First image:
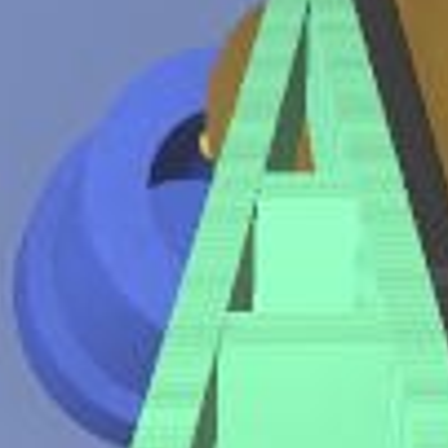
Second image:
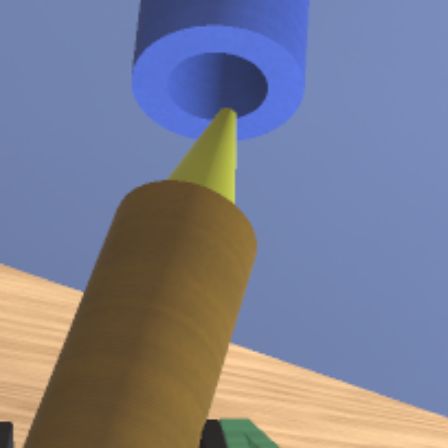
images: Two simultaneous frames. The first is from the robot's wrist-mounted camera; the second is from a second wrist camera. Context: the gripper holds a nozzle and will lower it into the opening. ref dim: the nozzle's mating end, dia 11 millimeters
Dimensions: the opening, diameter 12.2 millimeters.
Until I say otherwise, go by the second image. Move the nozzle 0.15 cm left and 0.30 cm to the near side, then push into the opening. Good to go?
Not yet. Tilt the nozzle's back end 10 deg right and 12 deg to the far side, pivoting on its leading end. Then make that move, and slide it straight in.
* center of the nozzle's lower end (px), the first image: (215, 143)
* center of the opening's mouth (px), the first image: (236, 192)
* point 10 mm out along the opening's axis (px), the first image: (262, 153)
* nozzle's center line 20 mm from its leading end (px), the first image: (329, 120)
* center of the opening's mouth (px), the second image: (217, 87)
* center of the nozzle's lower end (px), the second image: (227, 115)
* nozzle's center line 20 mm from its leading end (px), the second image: (187, 230)
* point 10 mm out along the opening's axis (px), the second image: (211, 157)
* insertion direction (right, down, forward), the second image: [0.10, -0.94, 0.34]
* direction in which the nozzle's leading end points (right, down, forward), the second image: [0.27, -0.82, 0.50]
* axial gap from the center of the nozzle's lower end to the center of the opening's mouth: 0.15 cm
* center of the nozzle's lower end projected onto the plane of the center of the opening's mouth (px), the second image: (228, 105)
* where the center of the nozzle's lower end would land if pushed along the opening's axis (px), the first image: (211, 149)
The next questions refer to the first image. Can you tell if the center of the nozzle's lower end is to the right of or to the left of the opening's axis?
left
